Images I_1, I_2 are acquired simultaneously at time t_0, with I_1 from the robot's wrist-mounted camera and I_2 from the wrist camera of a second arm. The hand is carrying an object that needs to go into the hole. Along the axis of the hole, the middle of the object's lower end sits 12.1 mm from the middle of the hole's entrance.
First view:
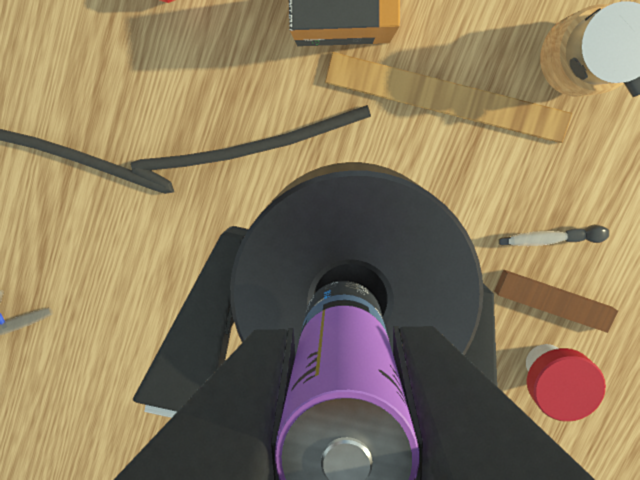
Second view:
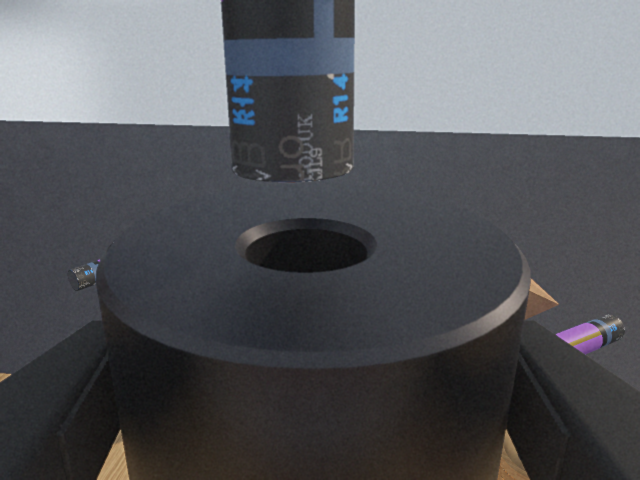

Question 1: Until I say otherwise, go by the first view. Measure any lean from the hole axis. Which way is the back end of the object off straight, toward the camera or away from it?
Toward the camera, by 3°.

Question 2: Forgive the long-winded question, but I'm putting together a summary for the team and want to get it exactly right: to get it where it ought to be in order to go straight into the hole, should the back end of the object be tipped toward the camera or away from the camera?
Away

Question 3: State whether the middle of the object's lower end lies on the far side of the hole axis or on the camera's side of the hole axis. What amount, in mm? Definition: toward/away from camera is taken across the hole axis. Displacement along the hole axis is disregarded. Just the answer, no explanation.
far side, 0.2 mm
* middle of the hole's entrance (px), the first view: (350, 301)
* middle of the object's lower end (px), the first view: (343, 317)
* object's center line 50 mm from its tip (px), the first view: (345, 408)
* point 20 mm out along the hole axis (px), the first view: (352, 328)
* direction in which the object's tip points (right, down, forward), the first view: [0.05, -0.15, 0.99]
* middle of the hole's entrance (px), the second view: (306, 242)
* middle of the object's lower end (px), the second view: (293, 169)
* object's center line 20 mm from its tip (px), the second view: (288, 27)
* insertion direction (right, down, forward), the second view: [0.00, 0.92, 0.39]
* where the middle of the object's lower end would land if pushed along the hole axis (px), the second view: (294, 244)
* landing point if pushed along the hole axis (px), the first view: (342, 302)
